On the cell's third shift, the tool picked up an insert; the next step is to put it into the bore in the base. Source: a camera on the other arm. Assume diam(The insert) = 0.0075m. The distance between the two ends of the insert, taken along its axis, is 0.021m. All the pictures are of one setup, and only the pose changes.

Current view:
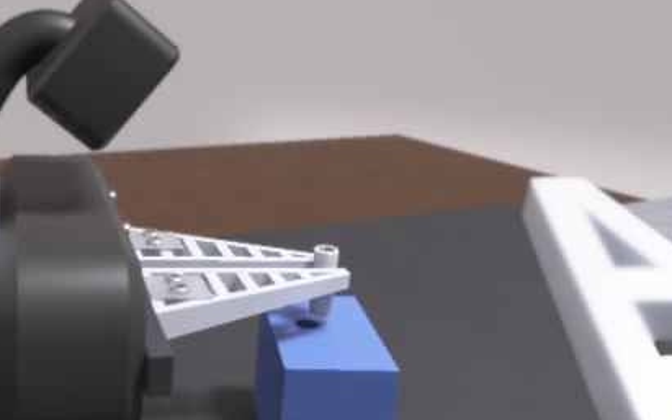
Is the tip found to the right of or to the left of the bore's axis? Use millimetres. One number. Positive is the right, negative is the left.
3.7
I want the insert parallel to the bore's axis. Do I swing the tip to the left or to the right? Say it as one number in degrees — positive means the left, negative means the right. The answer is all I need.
0
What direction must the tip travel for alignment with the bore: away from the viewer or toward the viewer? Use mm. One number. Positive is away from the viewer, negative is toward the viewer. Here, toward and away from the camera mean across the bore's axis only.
-2.1
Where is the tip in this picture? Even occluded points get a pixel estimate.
(320, 312)
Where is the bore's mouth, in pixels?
(307, 323)
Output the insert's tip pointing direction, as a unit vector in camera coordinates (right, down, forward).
[-0.07, 0.97, 0.25]

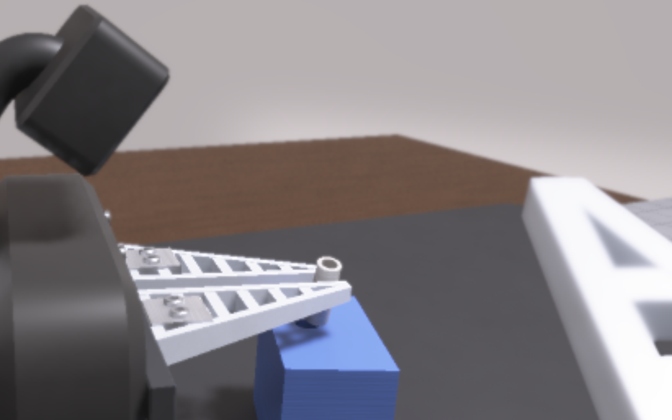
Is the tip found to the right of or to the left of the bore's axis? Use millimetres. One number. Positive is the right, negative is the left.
2.8
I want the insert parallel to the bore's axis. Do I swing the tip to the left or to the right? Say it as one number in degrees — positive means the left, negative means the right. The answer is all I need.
-6
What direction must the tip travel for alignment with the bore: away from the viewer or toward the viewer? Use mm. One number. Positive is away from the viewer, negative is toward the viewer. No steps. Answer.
-1.3
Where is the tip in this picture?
(316, 318)
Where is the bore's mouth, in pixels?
(307, 323)
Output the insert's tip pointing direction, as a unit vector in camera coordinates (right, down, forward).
[-0.15, 0.87, 0.48]

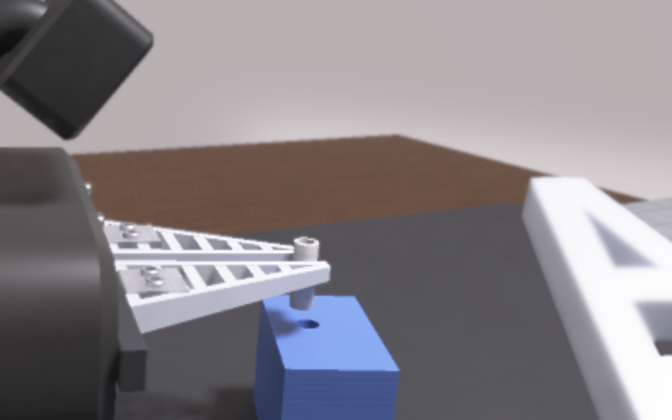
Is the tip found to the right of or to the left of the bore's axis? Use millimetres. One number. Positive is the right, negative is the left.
-2.4
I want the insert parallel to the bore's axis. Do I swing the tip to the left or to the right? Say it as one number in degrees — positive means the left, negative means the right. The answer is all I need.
0
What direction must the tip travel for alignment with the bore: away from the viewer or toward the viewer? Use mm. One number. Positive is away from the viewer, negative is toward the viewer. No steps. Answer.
2.8
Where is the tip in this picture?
(301, 306)
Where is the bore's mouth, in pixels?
(307, 323)
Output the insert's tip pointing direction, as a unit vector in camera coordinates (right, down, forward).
[-0.07, 0.97, 0.23]

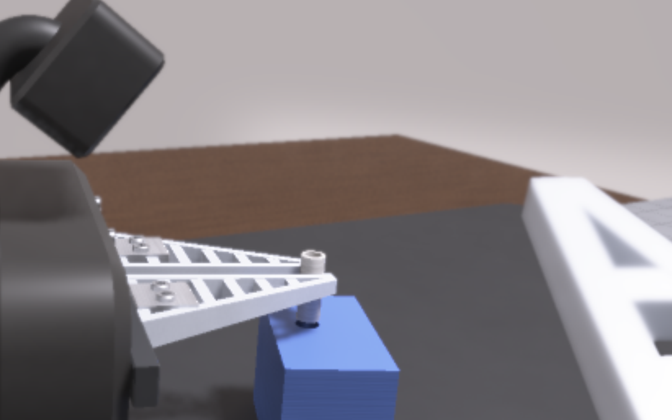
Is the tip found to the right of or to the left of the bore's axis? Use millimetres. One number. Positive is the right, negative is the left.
0.0
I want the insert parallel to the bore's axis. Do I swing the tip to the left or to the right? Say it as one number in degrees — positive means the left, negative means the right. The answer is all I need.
0
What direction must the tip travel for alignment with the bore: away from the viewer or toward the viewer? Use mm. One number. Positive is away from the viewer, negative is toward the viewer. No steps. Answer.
0.0
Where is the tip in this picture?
(307, 318)
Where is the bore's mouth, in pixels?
(307, 323)
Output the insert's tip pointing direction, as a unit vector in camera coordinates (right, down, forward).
[-0.07, 0.97, 0.23]

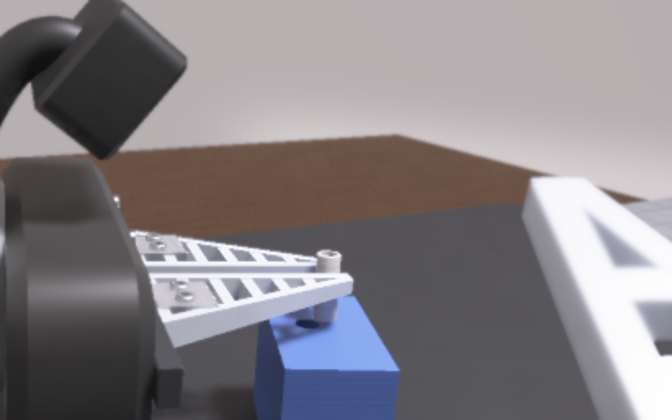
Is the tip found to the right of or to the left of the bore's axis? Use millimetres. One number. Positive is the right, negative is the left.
5.2
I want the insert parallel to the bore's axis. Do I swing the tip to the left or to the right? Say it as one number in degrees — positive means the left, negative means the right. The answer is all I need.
1
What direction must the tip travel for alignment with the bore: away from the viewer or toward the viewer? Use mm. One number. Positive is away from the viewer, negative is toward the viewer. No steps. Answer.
-1.9
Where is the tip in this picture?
(324, 318)
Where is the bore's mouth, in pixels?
(307, 323)
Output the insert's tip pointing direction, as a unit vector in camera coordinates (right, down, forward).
[-0.05, 0.98, 0.19]

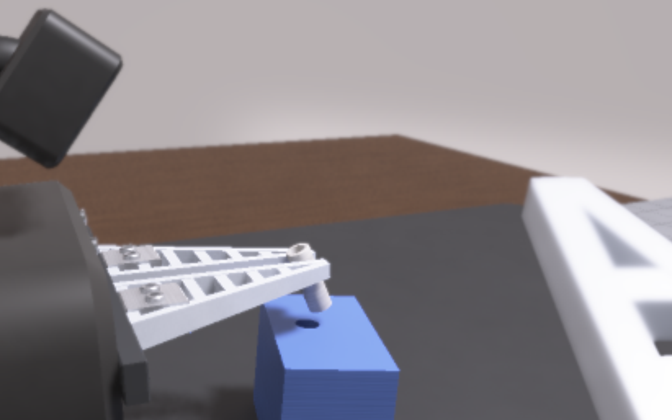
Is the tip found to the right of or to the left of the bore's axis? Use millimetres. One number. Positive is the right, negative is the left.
3.6
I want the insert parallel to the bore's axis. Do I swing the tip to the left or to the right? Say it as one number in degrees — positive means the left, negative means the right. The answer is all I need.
24
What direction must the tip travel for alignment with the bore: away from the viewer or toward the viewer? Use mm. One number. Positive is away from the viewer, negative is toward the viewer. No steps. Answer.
-1.6
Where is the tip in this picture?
(320, 306)
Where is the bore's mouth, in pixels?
(307, 323)
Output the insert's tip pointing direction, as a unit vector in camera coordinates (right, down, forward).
[0.36, 0.88, 0.31]

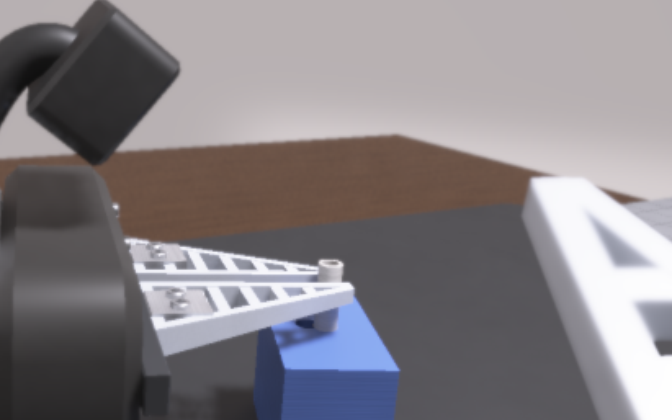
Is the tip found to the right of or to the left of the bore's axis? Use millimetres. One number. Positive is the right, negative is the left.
5.6
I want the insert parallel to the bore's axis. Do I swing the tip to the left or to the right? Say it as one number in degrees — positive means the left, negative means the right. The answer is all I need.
0
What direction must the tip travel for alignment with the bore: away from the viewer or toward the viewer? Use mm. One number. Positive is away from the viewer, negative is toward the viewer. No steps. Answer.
1.7
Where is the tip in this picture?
(325, 327)
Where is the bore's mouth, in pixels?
(307, 323)
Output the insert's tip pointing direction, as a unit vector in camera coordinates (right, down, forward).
[-0.06, 0.97, 0.21]

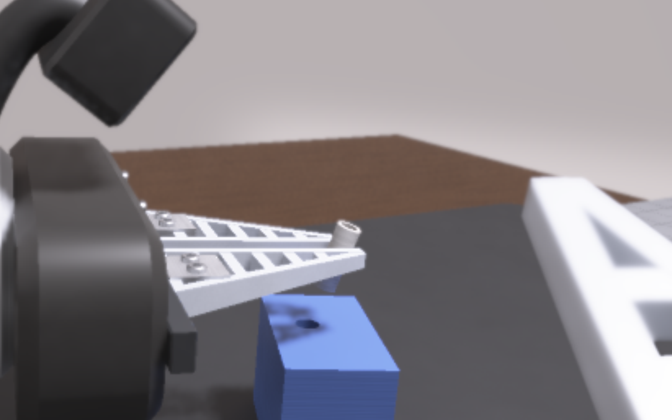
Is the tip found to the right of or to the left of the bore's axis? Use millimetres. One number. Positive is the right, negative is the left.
4.0
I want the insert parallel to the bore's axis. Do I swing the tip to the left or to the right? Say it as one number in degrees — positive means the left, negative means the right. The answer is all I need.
-17
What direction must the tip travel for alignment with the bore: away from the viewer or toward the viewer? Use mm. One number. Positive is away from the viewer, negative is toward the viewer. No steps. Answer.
-1.2
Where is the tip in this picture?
(323, 286)
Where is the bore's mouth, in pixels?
(307, 323)
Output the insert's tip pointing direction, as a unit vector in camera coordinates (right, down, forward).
[-0.36, 0.90, 0.24]
